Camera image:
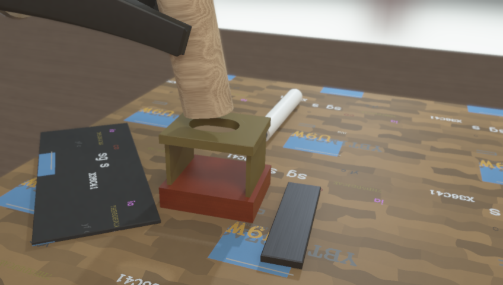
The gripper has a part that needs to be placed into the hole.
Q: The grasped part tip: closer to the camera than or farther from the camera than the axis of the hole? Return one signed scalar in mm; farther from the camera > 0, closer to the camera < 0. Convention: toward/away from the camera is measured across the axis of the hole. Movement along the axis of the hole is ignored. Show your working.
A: Bottom at (208, 111), hole at (214, 124)
Gap along the axis ≈ 10.0 mm
Pushed straight in, it lands at (208, 125)
Its miss has a component of 1.2 px closer to the camera
Scale that way ≈ 0.6 px/mm
Offset = 1.2 / 0.6 = 2.0 mm
Answer: -2.0

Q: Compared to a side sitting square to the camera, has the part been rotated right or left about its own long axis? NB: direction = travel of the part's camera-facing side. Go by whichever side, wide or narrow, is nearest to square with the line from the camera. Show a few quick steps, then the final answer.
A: Across its bottom, its midline runs from (185, 111) to (232, 110)
Square to the camera, that would run from (183, 116) to (233, 106)
So it's rolled about 26° left
Answer: Left

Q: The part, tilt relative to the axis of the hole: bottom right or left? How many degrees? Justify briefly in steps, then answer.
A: Bottom at (208, 111)
50 mm back along its center line: (191, 33)
If it were straight, that would be at (207, 31)
The difference has a component of 15.5 px left
At about 1.7 px/mm, that's 15.5 / 1.7 = 9.1 mm
Its top leans asin(9.1 / 50) = 10° that way, so its bottom points right
Answer: Right, 10°

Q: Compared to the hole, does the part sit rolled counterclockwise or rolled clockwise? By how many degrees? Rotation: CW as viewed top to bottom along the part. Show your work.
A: Across its bottom, its midline runs from (185, 111) to (232, 110)
Matched to the hole, that would run from (185, 112) to (232, 109)
So it's rolled about 2° clockwise
Answer: Clockwise, 2°
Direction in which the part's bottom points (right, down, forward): [0.16, 0.89, 0.43]
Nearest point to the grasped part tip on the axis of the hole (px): (214, 110)
